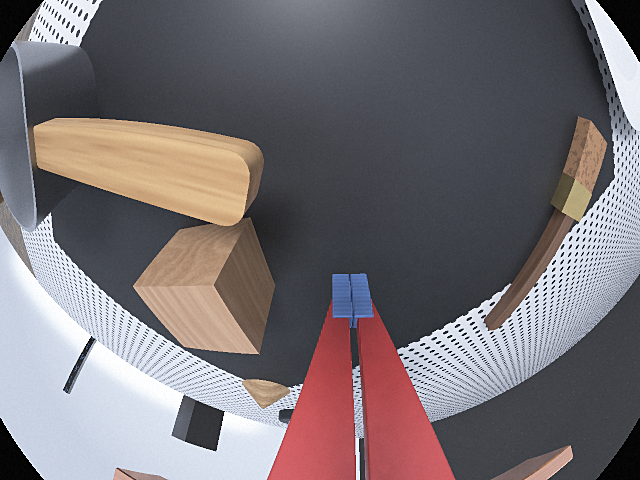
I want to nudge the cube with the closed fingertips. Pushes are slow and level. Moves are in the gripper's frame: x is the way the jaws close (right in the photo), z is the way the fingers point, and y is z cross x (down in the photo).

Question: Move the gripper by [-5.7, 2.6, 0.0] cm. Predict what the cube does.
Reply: It slides, and turns clockwise by about 25° (seen from above).

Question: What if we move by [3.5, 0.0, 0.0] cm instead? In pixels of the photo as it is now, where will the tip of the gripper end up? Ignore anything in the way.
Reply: [419, 278]

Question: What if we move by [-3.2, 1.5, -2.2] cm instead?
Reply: [278, 335]

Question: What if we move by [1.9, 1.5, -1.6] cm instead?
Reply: [388, 324]

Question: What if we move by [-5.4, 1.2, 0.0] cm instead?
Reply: [244, 294]
